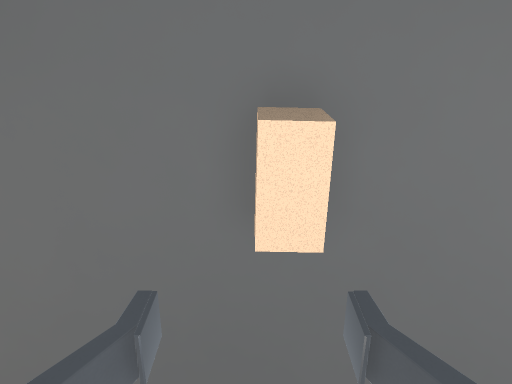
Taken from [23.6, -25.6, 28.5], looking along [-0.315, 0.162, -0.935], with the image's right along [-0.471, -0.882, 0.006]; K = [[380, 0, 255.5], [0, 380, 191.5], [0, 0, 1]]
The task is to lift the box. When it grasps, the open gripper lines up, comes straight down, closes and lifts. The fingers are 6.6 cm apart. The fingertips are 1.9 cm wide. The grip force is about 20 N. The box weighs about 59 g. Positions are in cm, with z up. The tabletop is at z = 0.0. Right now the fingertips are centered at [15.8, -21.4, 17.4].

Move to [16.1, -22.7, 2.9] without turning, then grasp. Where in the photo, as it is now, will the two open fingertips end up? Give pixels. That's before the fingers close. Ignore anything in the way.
[220, 168] and [314, 168]

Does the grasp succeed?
No
